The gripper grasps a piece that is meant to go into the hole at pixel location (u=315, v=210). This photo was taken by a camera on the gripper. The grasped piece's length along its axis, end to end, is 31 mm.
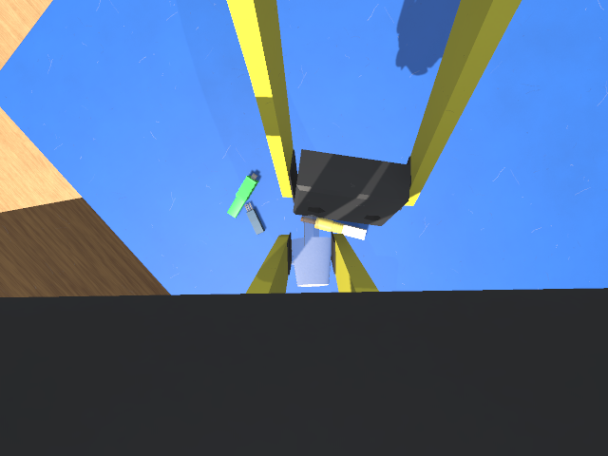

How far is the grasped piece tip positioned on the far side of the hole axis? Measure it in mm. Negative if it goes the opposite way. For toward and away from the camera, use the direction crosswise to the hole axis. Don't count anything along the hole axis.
10
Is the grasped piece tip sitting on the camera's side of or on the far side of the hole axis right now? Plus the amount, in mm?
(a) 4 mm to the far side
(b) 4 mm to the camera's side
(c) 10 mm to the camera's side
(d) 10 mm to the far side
d
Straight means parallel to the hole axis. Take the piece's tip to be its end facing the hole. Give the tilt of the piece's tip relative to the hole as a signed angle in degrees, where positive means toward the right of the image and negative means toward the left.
-9°
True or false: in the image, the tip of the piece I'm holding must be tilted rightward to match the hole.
True
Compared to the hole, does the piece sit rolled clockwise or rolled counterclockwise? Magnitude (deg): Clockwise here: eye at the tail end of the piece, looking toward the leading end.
Unclear from this view: somewhere between 16 degrees clockwise and 15 degrees counterclockwise. I'd look again from closer, or from another side.
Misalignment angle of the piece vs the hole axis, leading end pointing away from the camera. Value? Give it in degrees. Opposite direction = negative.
6
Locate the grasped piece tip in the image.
(310, 217)
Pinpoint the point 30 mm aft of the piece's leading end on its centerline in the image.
(312, 282)
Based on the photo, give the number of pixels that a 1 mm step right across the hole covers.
2.3
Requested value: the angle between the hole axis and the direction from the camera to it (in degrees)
72 degrees
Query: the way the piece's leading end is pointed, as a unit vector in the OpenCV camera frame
[-0.03, -0.94, 0.34]
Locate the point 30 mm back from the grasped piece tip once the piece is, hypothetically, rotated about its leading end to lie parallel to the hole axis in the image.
(302, 282)
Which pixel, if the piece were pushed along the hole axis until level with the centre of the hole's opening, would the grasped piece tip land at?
(310, 216)
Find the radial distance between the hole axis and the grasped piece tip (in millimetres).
10 mm
